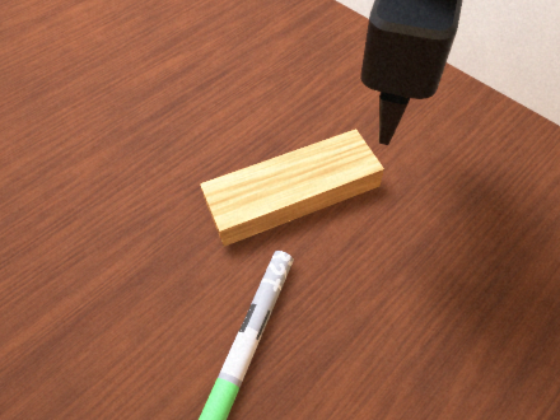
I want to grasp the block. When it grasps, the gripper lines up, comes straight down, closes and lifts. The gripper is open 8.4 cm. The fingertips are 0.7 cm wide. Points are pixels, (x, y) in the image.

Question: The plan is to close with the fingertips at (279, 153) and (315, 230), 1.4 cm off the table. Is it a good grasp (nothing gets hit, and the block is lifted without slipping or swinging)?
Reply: Yes.
